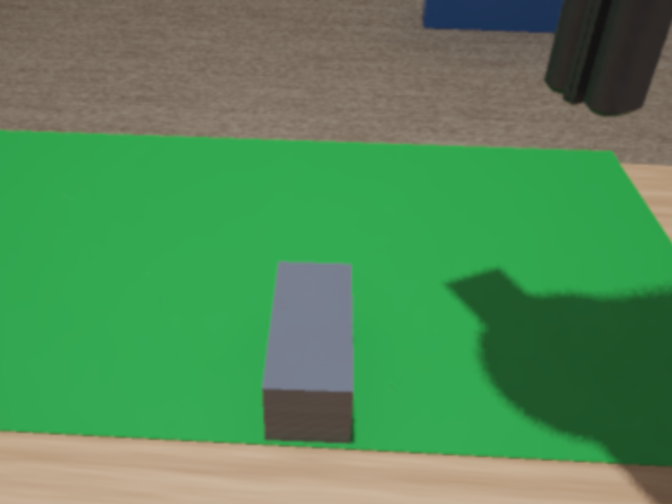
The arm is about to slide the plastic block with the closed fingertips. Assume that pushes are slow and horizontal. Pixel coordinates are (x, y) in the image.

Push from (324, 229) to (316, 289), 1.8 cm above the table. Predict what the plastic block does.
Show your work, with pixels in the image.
In the image, it goes mostly down.
The center of mass is at (311, 345). Projected to the push's height, it's at (311, 332).
The push's line passes through the center of mass.
Pushing down, through the center of mass, slides it with almost no turn.
Answer: It slides along with almost no turn.
